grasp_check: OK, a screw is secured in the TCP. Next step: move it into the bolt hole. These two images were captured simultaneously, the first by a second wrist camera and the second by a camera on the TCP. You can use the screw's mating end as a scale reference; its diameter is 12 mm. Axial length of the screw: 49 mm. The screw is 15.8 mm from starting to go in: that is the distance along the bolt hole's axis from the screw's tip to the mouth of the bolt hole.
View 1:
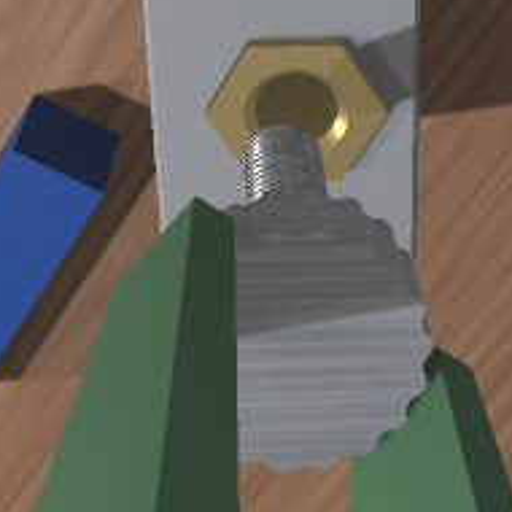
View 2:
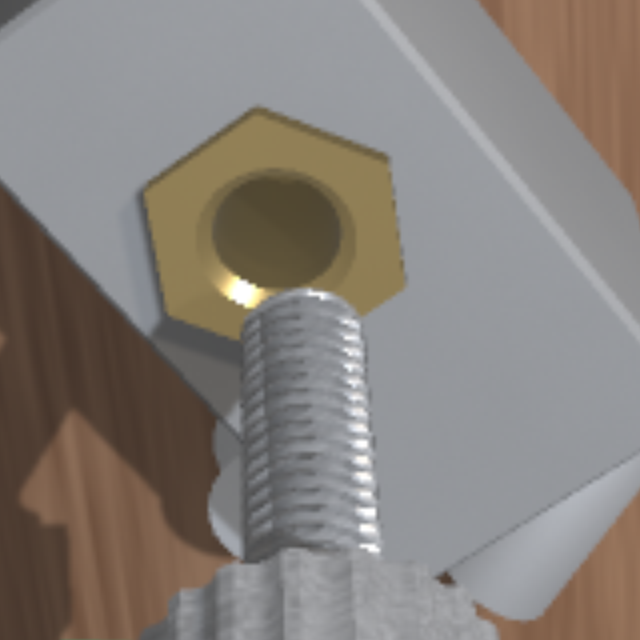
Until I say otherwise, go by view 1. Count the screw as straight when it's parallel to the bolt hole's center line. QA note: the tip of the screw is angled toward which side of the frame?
Left
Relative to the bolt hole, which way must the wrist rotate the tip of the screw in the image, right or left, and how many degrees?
Right, 4 degrees
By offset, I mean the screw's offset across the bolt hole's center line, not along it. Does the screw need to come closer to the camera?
No.
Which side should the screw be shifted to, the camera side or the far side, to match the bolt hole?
The far side, 3 mm.
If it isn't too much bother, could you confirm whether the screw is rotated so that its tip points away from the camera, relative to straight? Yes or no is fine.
Yes
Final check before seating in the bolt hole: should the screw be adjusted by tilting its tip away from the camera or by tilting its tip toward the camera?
It should be adjusted by tilting its tip 11° toward the camera.
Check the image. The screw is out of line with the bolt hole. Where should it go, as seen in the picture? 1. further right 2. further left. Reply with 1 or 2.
1
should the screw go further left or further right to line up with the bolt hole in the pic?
further right
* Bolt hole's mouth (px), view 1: (296, 115)
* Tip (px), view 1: (281, 159)
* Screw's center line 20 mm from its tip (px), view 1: (287, 225)
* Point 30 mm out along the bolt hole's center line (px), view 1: (291, 239)
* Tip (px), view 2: (302, 332)
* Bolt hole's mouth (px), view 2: (276, 241)
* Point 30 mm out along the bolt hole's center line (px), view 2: (262, 405)
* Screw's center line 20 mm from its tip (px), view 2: (309, 491)
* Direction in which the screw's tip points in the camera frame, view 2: [-0.06, -0.55, 0.83]
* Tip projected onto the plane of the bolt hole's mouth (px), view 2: (306, 251)
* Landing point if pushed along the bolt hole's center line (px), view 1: (284, 99)
